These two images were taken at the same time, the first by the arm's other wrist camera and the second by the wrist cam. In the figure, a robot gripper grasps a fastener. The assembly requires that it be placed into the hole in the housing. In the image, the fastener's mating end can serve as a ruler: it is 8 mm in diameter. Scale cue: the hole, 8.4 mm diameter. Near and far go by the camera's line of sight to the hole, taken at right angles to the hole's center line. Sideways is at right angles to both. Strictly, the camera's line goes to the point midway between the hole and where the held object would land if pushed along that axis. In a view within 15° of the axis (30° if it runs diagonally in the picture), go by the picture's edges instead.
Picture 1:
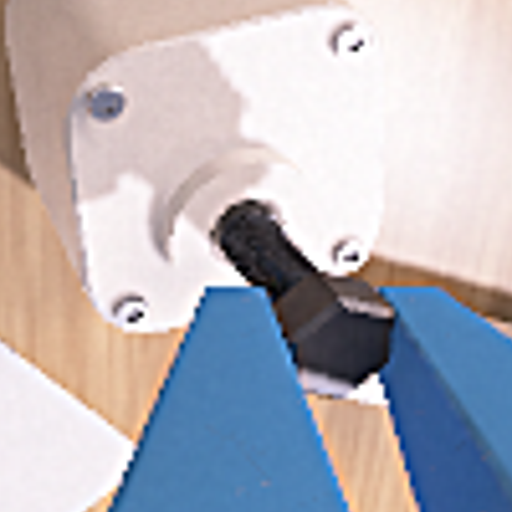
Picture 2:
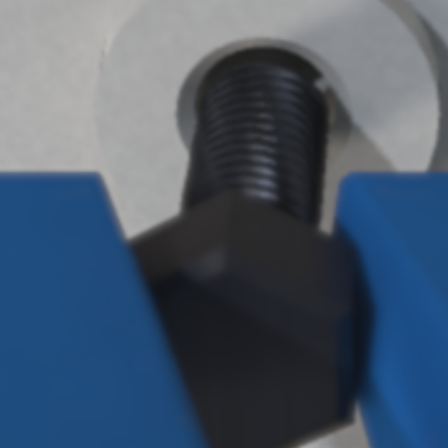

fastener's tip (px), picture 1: (248, 234)
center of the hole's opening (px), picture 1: (247, 232)
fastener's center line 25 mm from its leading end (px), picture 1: (334, 341)
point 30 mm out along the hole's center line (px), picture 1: (349, 375)
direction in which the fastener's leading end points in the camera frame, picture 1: [-0.26, -0.50, 0.83]
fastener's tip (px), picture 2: (263, 116)
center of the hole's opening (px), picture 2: (263, 115)
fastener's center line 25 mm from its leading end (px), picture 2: (232, 345)
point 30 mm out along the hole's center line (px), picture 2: (235, 377)
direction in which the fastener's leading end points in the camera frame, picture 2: [0.26, -0.49, 0.83]
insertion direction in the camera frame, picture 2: [0.25, -0.45, 0.86]
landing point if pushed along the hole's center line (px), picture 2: (263, 113)
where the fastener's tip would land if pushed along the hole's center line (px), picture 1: (247, 233)
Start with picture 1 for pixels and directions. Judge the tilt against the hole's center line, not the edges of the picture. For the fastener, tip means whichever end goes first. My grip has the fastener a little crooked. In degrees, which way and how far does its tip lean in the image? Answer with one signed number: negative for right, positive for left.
2°
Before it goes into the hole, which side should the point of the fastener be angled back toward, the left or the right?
It should be angled back toward the right.
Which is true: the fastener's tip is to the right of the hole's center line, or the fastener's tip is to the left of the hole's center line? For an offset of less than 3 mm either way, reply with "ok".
ok
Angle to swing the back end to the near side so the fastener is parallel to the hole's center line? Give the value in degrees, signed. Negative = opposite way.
-2
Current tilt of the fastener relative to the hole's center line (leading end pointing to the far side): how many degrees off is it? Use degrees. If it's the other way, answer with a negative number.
2
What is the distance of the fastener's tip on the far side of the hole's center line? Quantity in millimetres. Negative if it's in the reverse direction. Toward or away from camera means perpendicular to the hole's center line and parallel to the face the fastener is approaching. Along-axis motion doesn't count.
0.1
